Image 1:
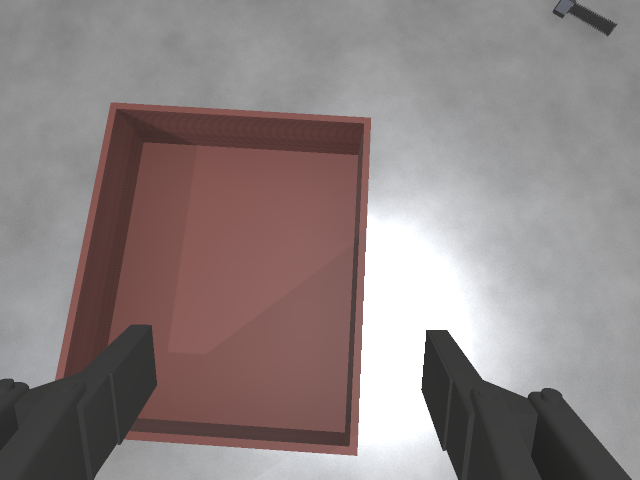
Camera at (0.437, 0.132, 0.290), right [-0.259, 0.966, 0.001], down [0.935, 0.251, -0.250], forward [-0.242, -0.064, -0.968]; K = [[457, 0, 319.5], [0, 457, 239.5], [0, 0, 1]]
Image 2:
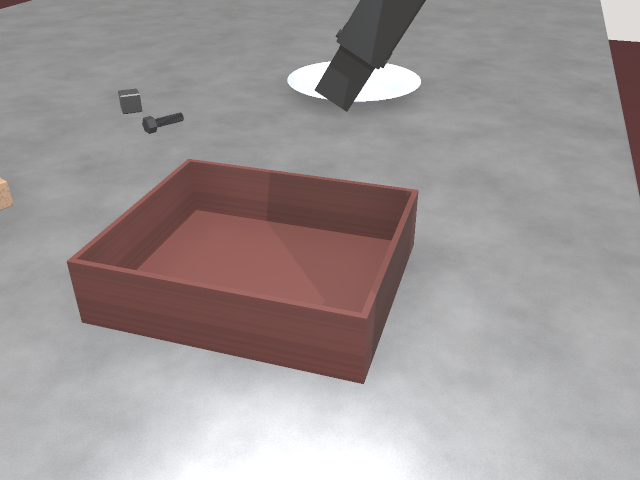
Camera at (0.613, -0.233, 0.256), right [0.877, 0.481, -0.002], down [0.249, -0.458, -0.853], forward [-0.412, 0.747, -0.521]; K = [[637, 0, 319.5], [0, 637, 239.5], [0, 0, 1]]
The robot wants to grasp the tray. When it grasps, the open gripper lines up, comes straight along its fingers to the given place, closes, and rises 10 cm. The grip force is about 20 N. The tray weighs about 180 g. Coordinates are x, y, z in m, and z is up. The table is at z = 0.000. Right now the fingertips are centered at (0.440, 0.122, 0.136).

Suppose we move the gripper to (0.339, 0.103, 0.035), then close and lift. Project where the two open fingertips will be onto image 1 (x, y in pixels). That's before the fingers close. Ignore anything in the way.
(241, 179) and (388, 182)

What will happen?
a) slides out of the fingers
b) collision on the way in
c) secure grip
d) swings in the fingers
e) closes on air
c
